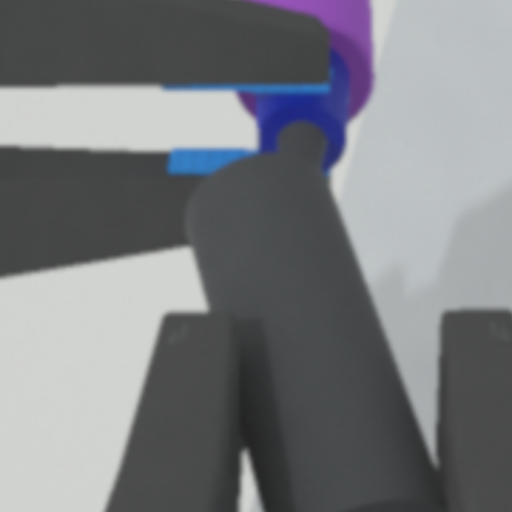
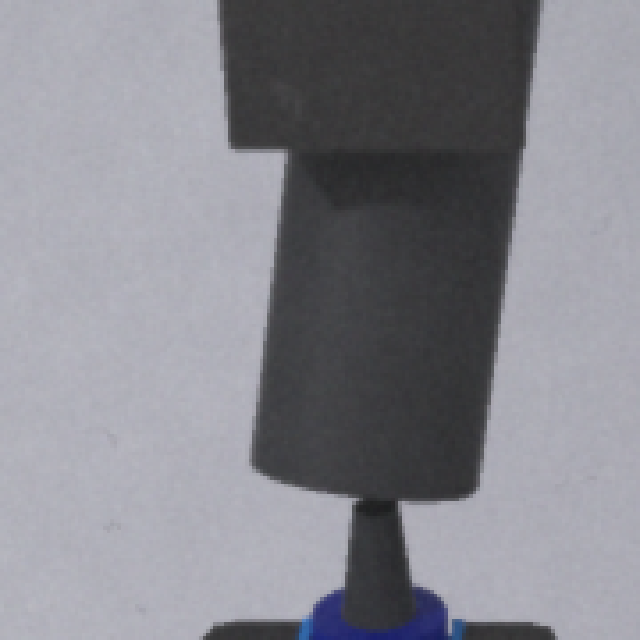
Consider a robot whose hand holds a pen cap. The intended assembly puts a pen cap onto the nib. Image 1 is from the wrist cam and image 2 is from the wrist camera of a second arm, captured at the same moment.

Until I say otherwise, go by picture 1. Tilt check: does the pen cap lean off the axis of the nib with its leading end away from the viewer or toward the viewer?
toward
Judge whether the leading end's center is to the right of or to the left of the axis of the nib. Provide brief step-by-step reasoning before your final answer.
Leading end at (258, 207), nib at (300, 187)
Gap along the axis ≈ 4.1 mm
Pushed straight on, it lands at (260, 185)
Its miss has a component of 40.6 px to the left
Scale that way ≈ 8.99 px/mm
Offset = 40.6 / 8.99 = 4.5 mm
Answer: left
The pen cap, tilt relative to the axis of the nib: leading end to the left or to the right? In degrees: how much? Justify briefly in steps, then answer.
Leading end at (258, 207)
30 mm back along its center line: (326, 418)
If it were straight, that would be at (247, 398)
The difference has a component of 80.3 px to the right
At about 10.55 px/mm, that's 80.3 / 10.55 = 7.6 mm
Its tail end leans asin(7.6 / 30) = 15° that way, so its leading end points to the left
Answer: left, 15 degrees
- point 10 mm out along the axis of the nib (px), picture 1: (299, 242)
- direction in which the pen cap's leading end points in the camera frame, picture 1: [-0.26, -0.67, 0.69]
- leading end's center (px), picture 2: (364, 478)
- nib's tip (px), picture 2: (375, 505)
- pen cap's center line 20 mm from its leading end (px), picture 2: (399, 200)
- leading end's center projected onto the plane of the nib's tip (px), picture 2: (366, 531)
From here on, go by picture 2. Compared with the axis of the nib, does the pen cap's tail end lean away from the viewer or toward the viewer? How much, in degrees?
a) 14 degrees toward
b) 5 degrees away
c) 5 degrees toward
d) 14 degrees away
d
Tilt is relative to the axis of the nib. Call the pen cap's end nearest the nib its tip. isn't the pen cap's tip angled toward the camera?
yes
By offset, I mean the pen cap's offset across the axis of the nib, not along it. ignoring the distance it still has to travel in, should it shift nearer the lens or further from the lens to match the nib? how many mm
further from the lens, 4.4 mm
